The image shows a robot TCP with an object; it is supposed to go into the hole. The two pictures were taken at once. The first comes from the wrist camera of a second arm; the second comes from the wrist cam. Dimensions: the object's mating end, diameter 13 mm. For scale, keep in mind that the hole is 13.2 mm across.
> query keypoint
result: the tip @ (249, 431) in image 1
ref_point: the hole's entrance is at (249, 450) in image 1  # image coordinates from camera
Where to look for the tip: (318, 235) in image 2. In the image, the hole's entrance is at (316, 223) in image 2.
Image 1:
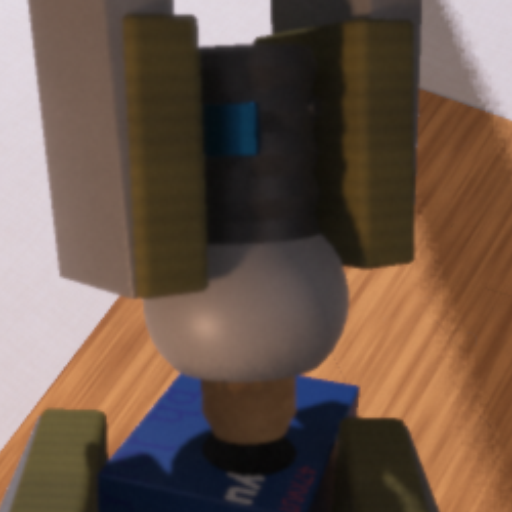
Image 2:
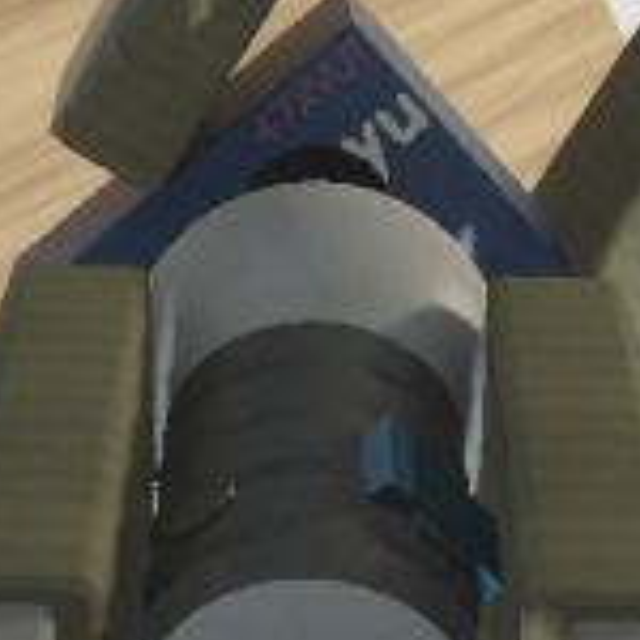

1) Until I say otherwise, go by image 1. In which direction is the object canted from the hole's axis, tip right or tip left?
right
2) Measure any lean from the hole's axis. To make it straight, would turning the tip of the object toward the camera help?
No
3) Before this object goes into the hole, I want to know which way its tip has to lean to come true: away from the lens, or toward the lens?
Away from the lens
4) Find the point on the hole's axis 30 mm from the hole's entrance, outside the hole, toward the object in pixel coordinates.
(261, 247)
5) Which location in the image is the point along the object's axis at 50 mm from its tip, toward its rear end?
(237, 61)
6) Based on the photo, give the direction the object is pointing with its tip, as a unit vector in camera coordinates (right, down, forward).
[0.04, 0.99, 0.16]
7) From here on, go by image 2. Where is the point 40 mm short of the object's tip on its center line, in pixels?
(311, 575)
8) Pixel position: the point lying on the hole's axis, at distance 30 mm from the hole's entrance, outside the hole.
(333, 364)
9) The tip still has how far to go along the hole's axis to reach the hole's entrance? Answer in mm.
3 mm
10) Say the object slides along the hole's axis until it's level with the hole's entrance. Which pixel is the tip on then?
(316, 224)
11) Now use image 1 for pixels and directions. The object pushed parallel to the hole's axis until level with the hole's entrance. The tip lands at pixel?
(248, 450)
